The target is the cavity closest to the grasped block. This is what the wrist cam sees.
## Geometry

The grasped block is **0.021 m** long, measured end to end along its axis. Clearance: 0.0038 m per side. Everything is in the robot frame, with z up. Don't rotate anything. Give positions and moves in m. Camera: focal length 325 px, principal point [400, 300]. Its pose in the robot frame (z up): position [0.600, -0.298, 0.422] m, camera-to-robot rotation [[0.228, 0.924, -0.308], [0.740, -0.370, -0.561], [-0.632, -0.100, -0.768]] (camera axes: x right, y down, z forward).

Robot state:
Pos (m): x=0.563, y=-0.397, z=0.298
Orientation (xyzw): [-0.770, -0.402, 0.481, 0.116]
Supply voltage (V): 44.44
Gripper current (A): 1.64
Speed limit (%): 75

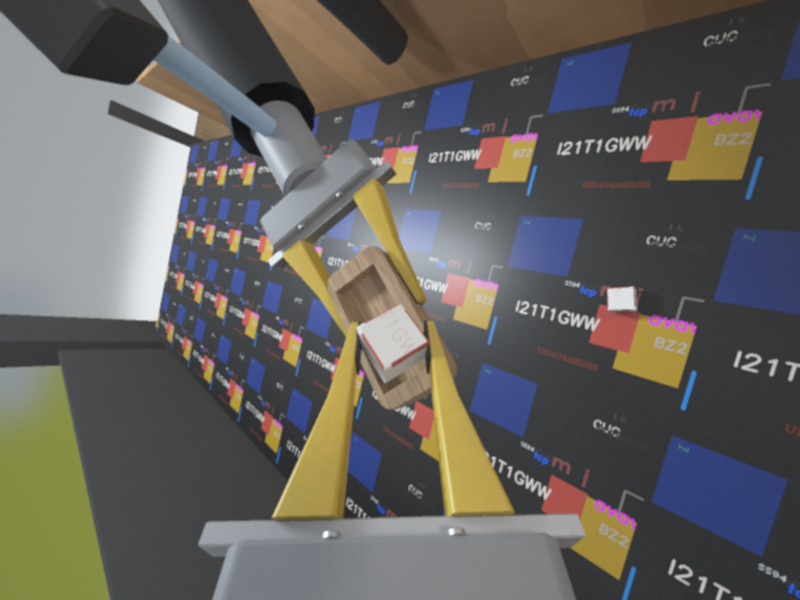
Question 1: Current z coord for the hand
0.298 m
